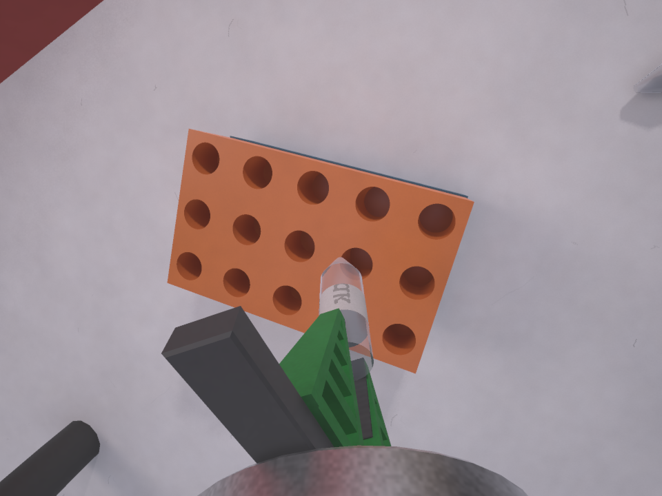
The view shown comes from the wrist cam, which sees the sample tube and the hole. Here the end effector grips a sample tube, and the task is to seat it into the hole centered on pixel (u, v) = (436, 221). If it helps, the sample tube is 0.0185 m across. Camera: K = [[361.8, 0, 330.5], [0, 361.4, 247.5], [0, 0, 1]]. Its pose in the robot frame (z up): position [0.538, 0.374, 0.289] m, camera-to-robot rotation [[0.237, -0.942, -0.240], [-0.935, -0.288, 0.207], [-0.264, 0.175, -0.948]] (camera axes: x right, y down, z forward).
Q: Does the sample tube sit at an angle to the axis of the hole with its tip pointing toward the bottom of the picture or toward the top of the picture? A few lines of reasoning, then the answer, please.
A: Tip at [340, 261]
30 mm back along its center line: [342, 299]
If it were straight, that would be at [322, 277]
The difference has a component of 23.2 px toward the bottom of the picture
At about 2.38 px/mm, that's 23.2 / 2.38 = 9.7 mm
Its rear end leans asin(9.7 / 30) = 19° that way, so its tip points toward the top of the picture
Answer: Up
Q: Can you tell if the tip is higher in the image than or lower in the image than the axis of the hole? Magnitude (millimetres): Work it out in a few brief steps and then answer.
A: Tip at [340, 261], hole at [436, 221]
Gap along the axis ≈ 38.8 mm
Pushed straight in, it lands at [356, 247]
Its miss has a component of 28.6 px toward the bottom of the picture
Scale that way ≈ 1.76 px/mm
Offset = 28.6 / 1.76 = 16.2 mm
Answer: Lower, 16.2 mm
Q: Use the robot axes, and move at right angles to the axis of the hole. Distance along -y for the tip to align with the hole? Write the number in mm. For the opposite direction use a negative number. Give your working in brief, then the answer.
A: Move right ≈ 44.1 mm, along [0.25, -0.97, 0.00]
Move toward the bottom of the picture ≈ -16.2 mm, along [-0.97, -0.25, 0.00]
y: 44.1 × -0.97 + -16.2 × -0.25 = -38.7 mm
Answer: 38.7
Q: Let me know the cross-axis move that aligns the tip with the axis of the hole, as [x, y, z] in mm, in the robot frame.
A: [26.6, -38.8, 0.0]
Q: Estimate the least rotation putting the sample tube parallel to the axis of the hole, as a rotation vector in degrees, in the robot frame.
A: [-19, 15, 0]
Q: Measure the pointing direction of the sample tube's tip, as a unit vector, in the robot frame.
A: [0.25, 0.33, -0.91]
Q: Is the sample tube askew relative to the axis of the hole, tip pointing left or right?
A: Left
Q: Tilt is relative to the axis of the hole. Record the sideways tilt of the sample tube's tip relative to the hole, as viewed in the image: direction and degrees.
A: Left, 15°
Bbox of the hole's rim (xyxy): [418, 203, 455, 239]
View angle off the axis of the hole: 6 degrees
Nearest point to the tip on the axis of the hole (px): [437, 231]
